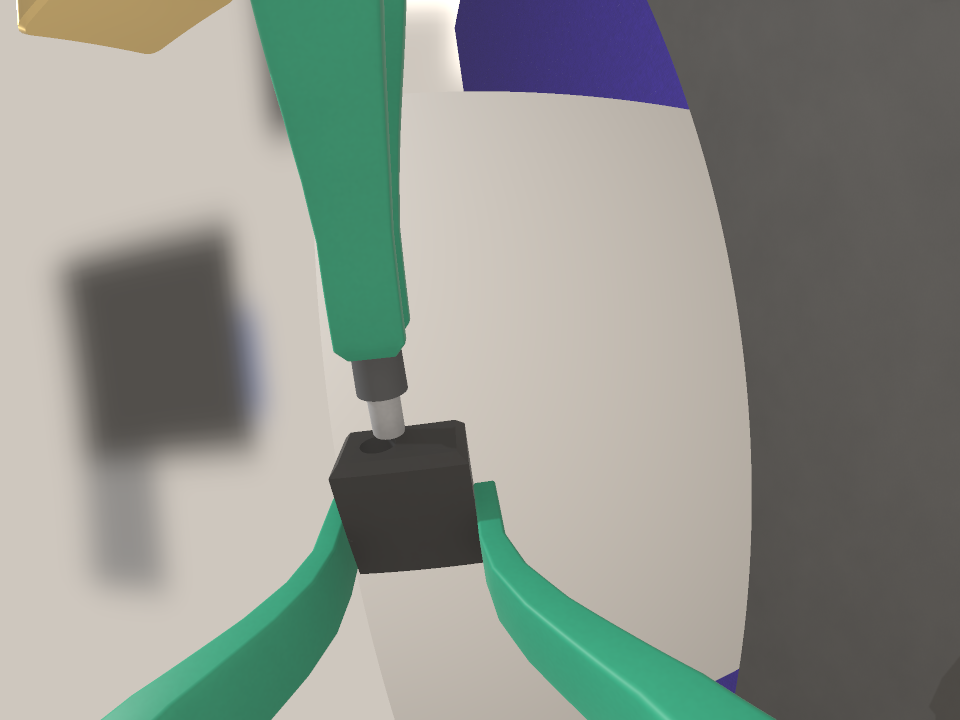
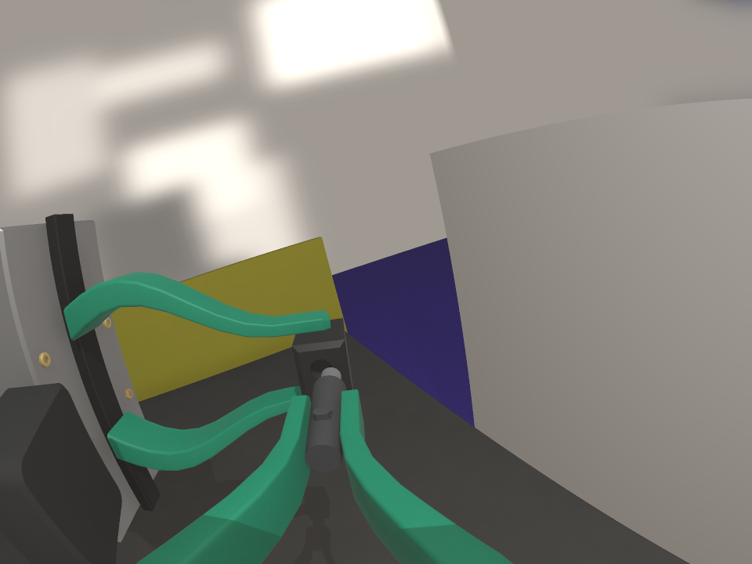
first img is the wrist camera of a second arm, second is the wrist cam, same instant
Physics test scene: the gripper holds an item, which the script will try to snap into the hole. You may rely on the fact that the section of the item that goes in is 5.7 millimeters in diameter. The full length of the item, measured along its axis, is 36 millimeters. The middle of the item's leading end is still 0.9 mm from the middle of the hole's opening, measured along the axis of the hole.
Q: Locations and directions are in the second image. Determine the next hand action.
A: Tilt the item's rear end 2.4 deg right and 2.7 deg to the near side, pivoting on its leading end. Shift the item 3 mm left and 1 mm to the near side. Then guide it straight in.
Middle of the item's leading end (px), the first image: [389, 431]
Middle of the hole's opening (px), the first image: [377, 444]
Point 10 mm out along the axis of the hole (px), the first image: [365, 390]
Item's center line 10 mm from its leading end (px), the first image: [380, 379]
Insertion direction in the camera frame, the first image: [0.12, 0.95, 0.30]
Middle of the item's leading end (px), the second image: [331, 375]
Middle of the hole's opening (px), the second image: [321, 369]
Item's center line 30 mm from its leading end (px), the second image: [324, 441]
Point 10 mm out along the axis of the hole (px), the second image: [320, 385]
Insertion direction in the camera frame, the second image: [-0.11, -0.19, 0.98]
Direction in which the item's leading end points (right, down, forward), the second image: [-0.07, -0.23, 0.97]
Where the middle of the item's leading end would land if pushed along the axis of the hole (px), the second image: [331, 374]
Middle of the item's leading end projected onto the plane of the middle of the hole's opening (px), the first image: [390, 436]
